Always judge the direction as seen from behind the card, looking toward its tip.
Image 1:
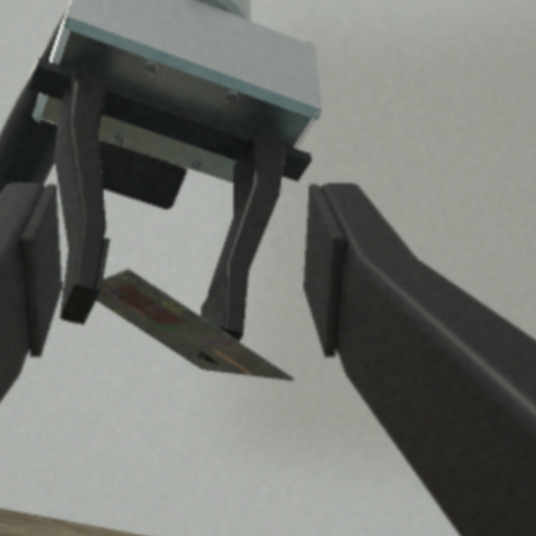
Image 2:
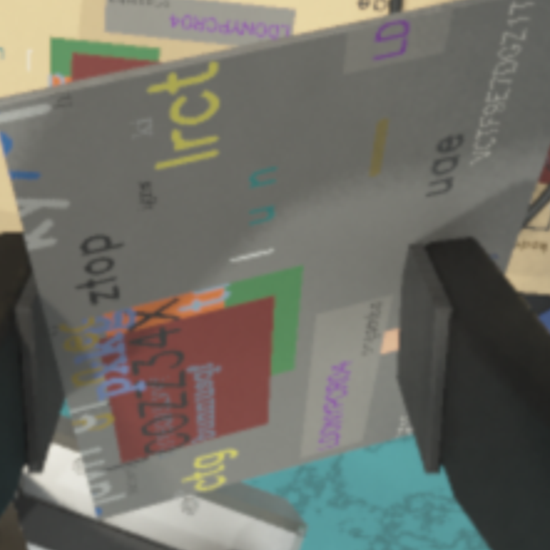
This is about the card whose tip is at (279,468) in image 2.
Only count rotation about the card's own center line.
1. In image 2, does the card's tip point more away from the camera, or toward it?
away

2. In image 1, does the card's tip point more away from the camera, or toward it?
toward

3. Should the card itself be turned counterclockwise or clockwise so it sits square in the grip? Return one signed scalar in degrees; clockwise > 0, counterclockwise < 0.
17
